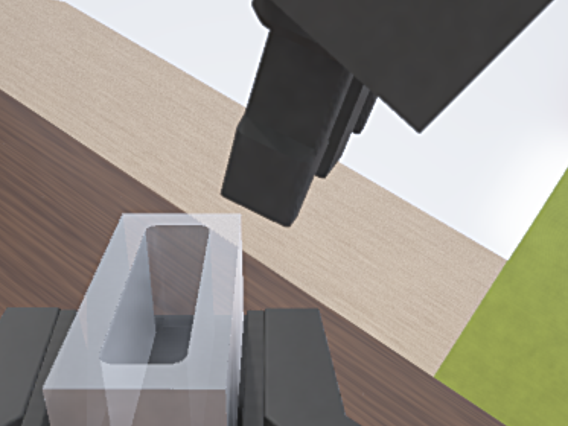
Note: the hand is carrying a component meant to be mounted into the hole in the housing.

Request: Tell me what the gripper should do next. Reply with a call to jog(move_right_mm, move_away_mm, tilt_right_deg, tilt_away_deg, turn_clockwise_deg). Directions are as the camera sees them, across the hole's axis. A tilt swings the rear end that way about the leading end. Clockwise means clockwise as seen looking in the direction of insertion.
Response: jog(-17.1, -1.5, -17, 11, -19)

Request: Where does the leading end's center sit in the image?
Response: [302, 156]

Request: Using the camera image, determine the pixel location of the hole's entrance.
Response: [163, 282]

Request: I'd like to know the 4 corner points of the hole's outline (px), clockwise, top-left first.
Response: [147, 225], [210, 225], [185, 364], [95, 364]

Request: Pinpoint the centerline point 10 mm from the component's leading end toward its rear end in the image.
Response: [333, 73]

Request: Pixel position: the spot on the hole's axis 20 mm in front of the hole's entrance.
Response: [148, 118]

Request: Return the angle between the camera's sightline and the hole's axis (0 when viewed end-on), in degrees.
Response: 63 degrees

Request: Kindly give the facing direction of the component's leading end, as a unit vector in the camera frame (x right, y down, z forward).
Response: [-0.30, 0.69, 0.66]

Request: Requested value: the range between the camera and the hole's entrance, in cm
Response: 8.9 cm

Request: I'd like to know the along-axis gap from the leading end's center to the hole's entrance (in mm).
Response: 15.1 mm

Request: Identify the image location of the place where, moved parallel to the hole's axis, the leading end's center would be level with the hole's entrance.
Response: [298, 274]
